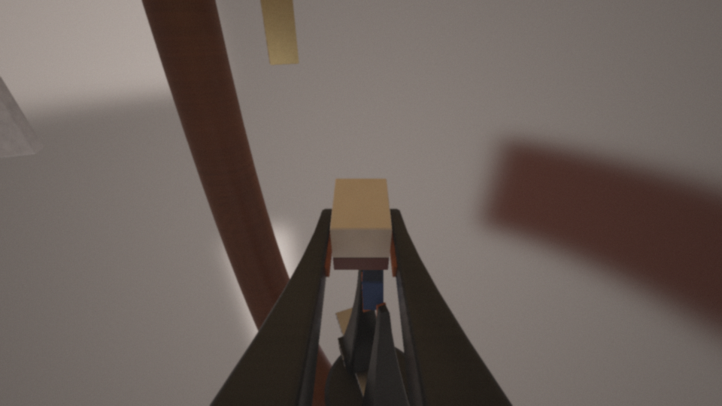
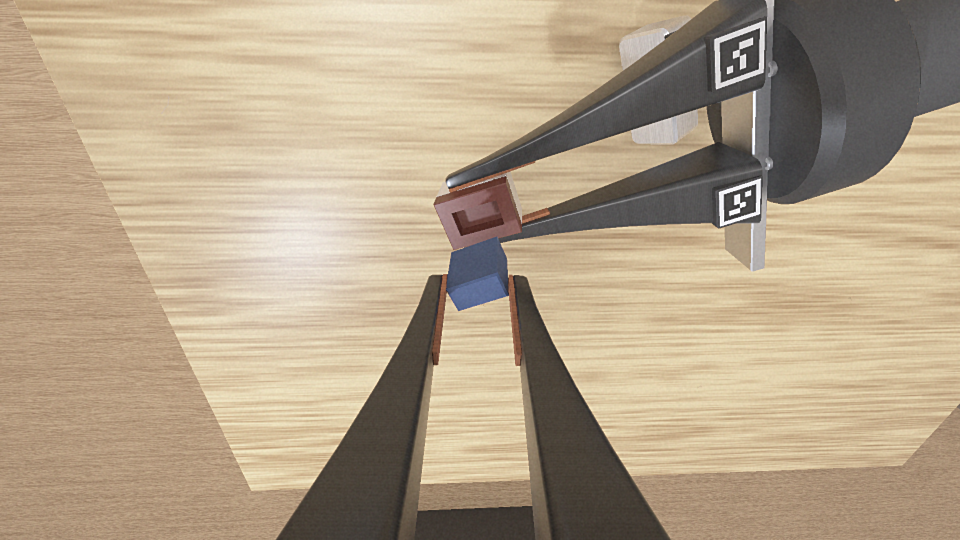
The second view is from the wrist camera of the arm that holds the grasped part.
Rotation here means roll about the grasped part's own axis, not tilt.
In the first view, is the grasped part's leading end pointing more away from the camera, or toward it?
toward

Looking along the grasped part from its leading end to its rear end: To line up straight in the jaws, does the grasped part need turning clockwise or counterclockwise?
counterclockwise

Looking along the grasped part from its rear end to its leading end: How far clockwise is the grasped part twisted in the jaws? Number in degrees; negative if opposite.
-24
